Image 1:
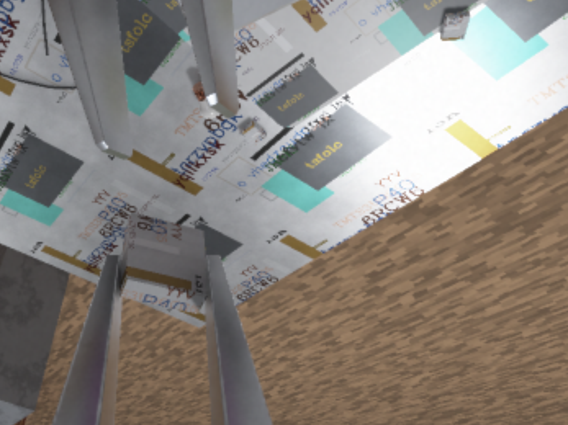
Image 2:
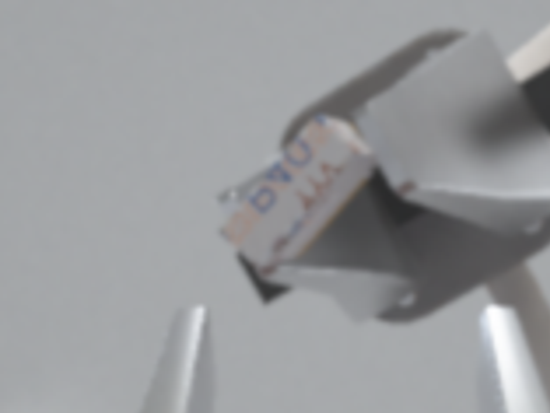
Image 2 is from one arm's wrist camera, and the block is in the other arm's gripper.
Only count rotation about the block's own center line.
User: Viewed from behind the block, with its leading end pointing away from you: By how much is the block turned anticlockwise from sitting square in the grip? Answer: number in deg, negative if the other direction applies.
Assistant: -18

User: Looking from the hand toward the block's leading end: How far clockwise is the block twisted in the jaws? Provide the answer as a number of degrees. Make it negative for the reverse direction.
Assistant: 18

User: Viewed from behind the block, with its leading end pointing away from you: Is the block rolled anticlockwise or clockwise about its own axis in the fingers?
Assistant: Clockwise

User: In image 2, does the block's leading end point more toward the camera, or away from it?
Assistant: Toward

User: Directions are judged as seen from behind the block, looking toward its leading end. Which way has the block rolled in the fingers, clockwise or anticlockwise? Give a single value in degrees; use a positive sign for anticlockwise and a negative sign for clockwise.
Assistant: -18
